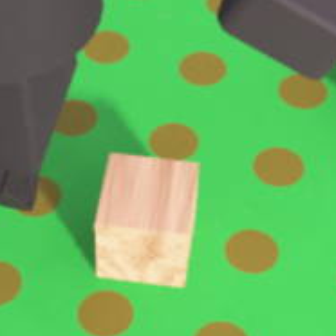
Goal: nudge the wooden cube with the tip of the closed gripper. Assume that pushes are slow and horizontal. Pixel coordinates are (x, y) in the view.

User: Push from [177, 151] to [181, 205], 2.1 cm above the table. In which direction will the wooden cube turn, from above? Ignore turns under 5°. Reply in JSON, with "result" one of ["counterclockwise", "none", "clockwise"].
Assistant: {"result": "clockwise"}
